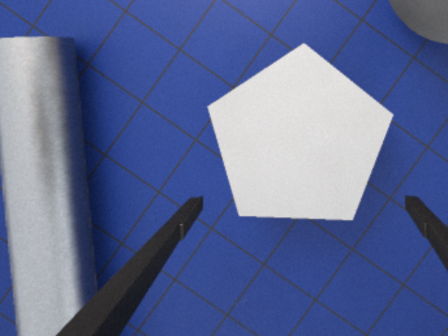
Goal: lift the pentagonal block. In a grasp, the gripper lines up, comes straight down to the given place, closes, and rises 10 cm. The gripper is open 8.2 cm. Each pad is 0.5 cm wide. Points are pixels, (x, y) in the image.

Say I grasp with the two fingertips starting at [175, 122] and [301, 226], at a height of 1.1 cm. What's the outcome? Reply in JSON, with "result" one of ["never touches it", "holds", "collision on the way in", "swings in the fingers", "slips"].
{"result": "slips"}
